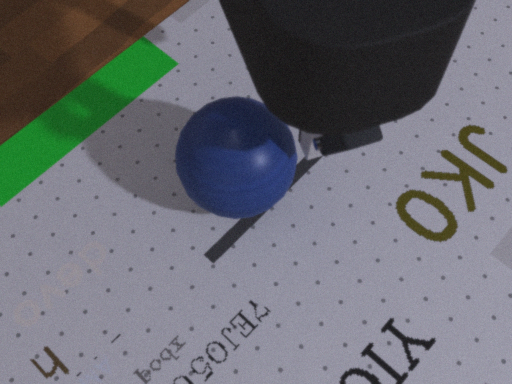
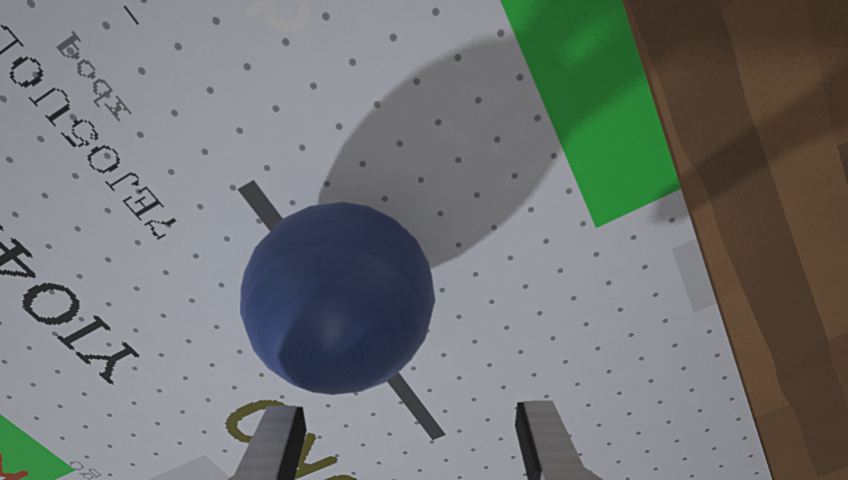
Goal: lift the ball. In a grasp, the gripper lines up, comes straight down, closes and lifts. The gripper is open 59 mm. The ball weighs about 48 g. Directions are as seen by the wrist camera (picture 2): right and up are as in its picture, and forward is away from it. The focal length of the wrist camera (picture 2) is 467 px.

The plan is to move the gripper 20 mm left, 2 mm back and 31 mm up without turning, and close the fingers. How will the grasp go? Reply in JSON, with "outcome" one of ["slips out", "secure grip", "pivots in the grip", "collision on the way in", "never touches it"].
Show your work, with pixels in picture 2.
Open fingertips: [231, 307] and [446, 303]
Their height above the table: 31 mm
Way in: clear.
The fingers overlap it by 22 mm from their tips.
Width at the pads: 51 mm
Once gripped, the pads press on it about 10° from head-on.
Weight: about 48 g
Center of mass: [340, 296], 0 mm horizontally from the middle of where it's gripped
The pads can hold that.
Answer: {"outcome": "secure grip"}

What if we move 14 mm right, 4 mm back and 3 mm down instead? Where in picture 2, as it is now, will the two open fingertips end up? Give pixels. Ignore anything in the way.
[353, 434] and [569, 430]

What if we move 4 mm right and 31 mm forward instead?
[340, 383] and [510, 380]

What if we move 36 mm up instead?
[305, 288] and [515, 284]

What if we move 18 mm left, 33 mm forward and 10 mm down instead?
[277, 411] and [446, 408]

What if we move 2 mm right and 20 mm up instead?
[311, 344] and [521, 340]
